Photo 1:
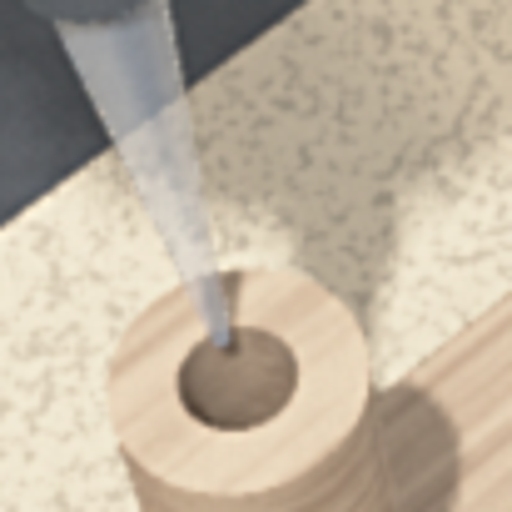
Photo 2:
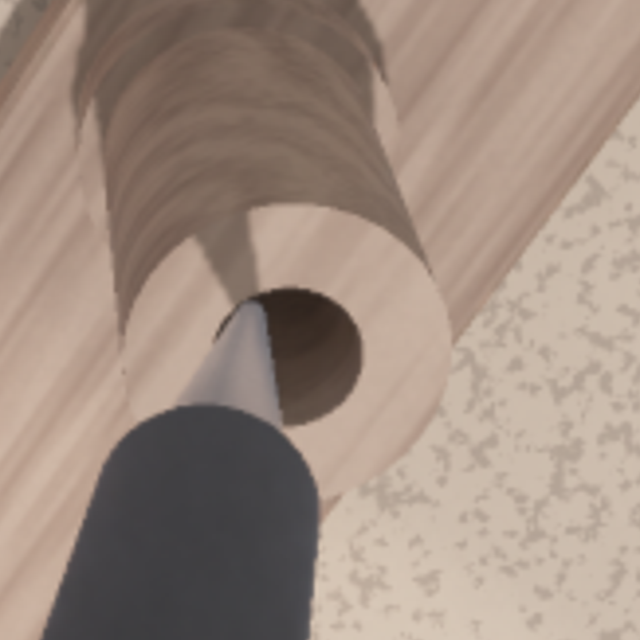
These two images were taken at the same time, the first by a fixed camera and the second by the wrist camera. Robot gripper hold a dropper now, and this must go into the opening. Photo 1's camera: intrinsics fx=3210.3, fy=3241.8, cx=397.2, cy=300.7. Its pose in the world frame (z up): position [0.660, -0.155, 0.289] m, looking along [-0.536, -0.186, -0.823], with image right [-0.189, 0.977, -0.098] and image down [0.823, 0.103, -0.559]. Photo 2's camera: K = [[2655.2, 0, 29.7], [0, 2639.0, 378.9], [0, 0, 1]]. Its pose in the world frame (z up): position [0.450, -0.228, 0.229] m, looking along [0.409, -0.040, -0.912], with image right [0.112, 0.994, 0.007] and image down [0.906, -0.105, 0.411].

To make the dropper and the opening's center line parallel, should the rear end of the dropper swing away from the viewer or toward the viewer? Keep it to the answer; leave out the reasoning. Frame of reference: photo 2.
away
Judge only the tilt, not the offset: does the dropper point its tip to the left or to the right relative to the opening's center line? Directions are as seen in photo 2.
right
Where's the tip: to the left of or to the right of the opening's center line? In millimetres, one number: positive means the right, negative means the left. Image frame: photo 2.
-1.7
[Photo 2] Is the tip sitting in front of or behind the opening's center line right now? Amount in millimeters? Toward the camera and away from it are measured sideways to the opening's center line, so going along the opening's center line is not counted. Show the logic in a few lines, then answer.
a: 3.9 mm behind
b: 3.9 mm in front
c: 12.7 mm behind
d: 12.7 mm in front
Photo 2: tip at (250, 314), opening at (286, 358)
Photo 1: tip at (221, 337), opening at (237, 378)
Let g be the gap along the axis, d the offset away from photo 2's camera, and s the offset to the right in photo 2
s ≈ -1.7 mm
In photo 2 it looks -3.4 mm out along the axis: 0.41 g + 0.91 d + 0.01 s = -3.4
In photo 1 it looks 3.7 mm out along the axis: 0.56 g - 0.79 d - 0.25 s = 3.7
Solving: g = 0.4 mm, d = -3.9 mm
Answer: b
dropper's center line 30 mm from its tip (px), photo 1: (132, 74)
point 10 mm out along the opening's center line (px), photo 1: (220, 311)
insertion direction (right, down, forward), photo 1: [0.10, 0.56, 0.82]
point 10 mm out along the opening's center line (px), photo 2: (301, 420)
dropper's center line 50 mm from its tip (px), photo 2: (192, 573)
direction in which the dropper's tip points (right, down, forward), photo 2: [0.14, -0.28, 0.95]
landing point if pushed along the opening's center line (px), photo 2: (250, 312)
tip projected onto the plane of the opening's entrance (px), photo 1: (221, 339)
